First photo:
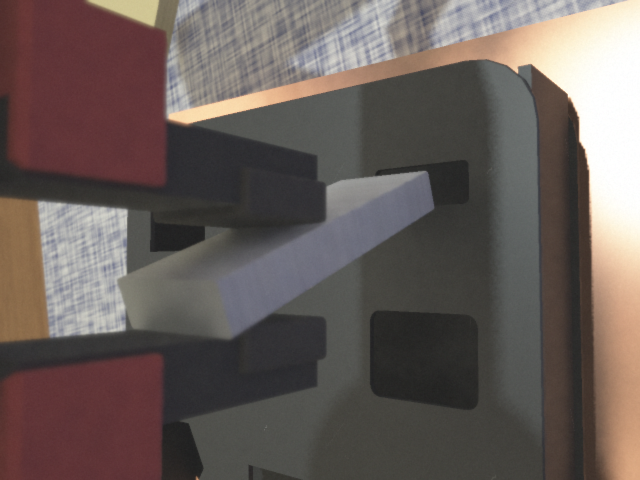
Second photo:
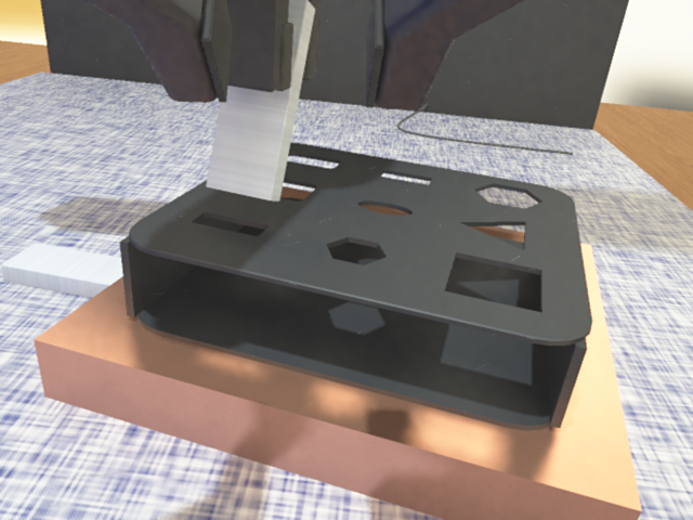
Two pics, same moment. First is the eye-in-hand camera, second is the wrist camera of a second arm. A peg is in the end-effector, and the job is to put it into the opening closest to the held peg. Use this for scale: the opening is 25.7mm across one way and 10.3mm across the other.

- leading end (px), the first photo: [384, 194]
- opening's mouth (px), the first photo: [419, 185]
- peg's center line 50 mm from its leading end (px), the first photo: [238, 271]
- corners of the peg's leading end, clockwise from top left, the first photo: [338, 180], [427, 170], [434, 209], [346, 215]
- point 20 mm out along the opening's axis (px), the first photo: [375, 175]
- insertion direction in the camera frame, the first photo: [0.61, 0.04, 0.79]
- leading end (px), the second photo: [243, 193]
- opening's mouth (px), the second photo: [230, 223]
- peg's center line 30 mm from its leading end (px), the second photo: [258, 106]
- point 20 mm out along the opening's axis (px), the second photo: [230, 169]
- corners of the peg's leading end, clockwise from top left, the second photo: [205, 186], [217, 187], [280, 201], [270, 200]
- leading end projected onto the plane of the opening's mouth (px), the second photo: [242, 222]
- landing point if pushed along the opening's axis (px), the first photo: [407, 198]
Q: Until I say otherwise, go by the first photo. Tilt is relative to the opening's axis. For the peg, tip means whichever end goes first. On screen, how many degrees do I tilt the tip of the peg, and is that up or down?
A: 20°, down
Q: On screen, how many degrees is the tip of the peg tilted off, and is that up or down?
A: 20°, up
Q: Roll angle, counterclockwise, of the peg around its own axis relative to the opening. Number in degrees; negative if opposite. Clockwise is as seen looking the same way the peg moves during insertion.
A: 0
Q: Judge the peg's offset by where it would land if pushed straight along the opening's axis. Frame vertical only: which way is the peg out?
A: Toward the bottom
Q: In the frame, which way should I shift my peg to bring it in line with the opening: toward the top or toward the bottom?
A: top
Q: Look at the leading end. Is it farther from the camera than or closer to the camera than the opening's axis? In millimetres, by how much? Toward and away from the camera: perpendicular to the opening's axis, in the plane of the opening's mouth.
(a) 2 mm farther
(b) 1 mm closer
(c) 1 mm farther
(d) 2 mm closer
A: a
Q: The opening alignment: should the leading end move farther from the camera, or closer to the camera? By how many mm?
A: closer, 2 mm
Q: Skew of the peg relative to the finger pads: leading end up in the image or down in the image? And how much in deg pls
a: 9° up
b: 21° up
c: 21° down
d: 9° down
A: b
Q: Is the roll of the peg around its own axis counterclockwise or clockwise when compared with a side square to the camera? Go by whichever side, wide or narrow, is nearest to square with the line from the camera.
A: clockwise
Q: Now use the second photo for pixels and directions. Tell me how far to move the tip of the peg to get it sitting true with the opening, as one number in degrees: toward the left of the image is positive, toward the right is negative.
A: -10°
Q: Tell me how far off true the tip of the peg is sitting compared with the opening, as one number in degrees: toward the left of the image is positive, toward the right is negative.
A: 10°
